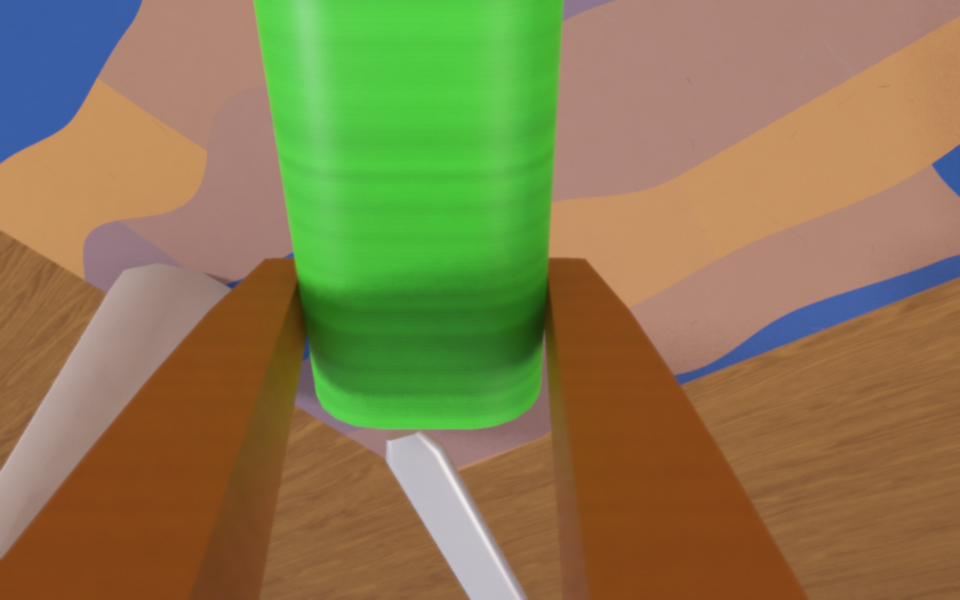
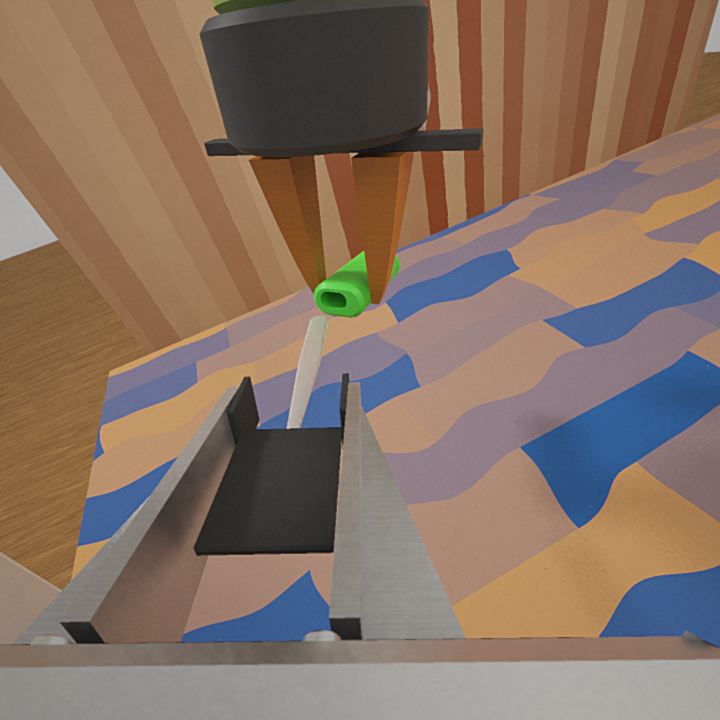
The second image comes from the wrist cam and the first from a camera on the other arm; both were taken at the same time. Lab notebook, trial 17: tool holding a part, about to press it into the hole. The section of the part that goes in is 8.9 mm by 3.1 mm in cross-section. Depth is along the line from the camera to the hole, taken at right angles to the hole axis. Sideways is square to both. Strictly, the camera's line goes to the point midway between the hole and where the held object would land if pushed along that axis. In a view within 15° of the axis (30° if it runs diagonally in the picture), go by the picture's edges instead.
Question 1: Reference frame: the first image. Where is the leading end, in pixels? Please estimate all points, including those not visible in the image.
(403, 432)

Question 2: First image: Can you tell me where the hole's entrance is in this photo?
(414, 395)

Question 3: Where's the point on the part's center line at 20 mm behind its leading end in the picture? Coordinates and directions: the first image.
(454, 522)

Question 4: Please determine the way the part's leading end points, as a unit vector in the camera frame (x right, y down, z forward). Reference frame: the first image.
[-0.35, -0.78, -0.51]

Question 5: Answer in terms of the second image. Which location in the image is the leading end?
(320, 317)

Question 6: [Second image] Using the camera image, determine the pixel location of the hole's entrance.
(333, 300)

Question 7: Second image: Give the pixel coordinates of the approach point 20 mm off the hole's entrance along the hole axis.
(315, 315)

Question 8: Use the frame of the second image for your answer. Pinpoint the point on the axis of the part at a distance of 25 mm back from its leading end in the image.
(314, 340)

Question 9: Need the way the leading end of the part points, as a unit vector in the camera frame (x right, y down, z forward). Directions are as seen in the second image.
[0.01, -0.49, 0.87]

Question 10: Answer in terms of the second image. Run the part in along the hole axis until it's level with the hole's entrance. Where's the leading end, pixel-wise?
(329, 308)

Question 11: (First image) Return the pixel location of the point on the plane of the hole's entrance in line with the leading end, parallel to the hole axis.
(398, 370)

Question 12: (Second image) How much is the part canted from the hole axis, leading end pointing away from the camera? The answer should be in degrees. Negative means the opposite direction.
16

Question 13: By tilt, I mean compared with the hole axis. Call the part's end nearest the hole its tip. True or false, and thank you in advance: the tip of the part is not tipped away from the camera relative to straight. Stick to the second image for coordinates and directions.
False

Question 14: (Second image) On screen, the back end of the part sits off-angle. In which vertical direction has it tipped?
Down

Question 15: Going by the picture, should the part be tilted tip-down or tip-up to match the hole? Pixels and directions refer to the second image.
tip-down

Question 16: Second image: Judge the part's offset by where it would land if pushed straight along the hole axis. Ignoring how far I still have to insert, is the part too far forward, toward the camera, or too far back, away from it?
It's too far back.

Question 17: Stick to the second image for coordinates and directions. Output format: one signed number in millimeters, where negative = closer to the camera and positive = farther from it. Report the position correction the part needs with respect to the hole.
-5.2

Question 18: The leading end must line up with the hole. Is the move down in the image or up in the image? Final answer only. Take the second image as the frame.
up

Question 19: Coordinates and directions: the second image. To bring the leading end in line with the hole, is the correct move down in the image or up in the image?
up

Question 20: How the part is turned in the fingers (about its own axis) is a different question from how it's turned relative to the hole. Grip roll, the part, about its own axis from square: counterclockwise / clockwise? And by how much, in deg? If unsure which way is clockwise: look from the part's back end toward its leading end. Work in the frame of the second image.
0°
